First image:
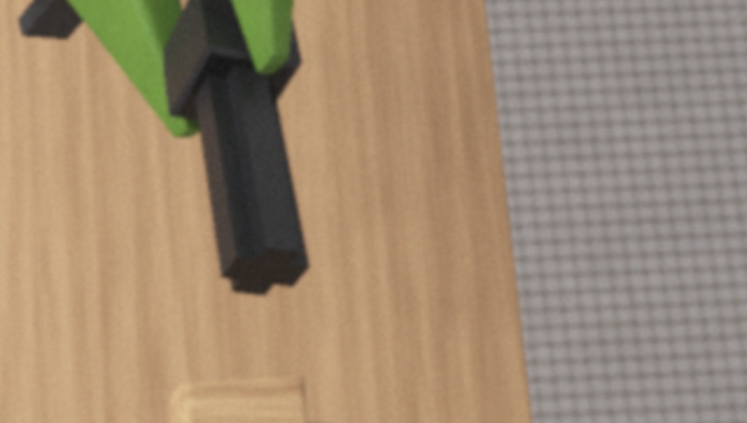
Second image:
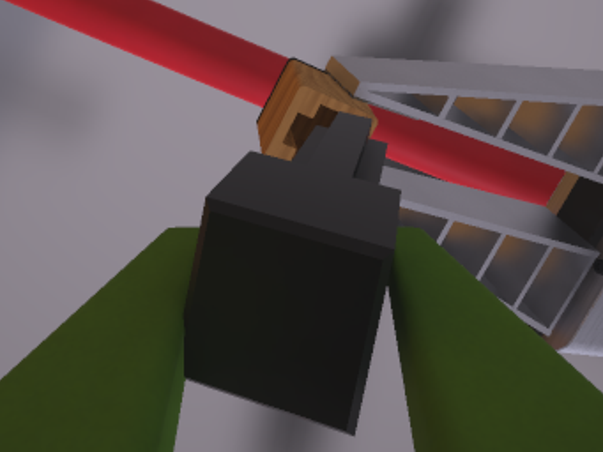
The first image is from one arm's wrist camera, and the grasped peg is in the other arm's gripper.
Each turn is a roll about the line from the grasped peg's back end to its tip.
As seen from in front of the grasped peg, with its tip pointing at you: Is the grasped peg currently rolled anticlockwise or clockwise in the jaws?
anticlockwise
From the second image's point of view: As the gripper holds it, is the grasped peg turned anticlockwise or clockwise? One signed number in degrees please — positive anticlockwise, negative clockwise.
-11
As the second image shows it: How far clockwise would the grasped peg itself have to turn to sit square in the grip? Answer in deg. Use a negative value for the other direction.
-11
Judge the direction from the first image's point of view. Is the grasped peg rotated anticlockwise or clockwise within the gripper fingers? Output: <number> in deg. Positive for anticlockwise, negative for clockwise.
11
